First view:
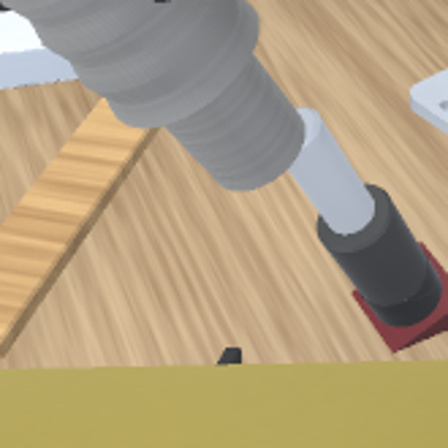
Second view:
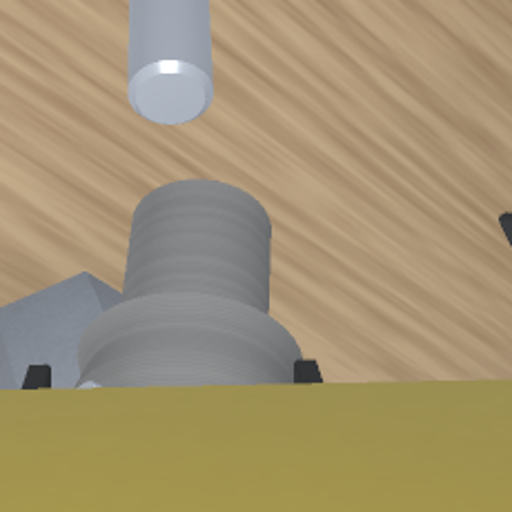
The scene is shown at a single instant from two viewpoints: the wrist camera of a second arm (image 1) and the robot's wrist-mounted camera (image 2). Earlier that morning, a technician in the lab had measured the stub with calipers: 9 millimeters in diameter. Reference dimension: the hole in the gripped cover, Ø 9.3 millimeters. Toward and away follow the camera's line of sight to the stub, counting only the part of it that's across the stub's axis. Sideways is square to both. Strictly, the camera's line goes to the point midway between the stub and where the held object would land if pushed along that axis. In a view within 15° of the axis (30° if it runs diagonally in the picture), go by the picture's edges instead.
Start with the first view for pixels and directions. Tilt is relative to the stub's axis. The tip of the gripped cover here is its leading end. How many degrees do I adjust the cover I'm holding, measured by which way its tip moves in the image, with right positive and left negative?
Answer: -3°
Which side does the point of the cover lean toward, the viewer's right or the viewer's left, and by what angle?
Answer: The viewer's right, 3°
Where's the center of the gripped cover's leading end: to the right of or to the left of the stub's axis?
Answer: left
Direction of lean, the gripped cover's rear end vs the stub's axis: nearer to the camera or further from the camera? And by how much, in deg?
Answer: 4 degrees further
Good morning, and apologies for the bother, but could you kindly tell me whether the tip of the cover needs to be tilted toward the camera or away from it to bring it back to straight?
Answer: Away
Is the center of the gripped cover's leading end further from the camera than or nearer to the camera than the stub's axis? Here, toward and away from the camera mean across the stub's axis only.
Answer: nearer
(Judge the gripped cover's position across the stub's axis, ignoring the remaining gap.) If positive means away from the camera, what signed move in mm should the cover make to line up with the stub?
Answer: +9.5 mm
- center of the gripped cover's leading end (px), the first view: (260, 150)
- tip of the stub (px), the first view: (292, 126)
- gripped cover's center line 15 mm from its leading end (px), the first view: (197, 76)
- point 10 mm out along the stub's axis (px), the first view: (262, 82)
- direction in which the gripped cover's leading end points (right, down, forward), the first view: [0.39, 0.54, 0.75]
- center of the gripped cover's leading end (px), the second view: (201, 226)
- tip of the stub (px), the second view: (170, 98)
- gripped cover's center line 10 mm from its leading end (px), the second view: (195, 299)
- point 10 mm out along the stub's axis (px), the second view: (171, 167)
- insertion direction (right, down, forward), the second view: [-0.03, -0.74, 0.67]
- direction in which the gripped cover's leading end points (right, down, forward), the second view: [0.06, -0.73, 0.68]
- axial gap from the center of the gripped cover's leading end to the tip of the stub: 8.1 mm
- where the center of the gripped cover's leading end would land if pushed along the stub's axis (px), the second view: (199, 171)
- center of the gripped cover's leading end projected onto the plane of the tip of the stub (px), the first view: (285, 184)
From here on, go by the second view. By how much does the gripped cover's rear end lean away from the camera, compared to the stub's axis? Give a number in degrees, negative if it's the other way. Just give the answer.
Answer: -1
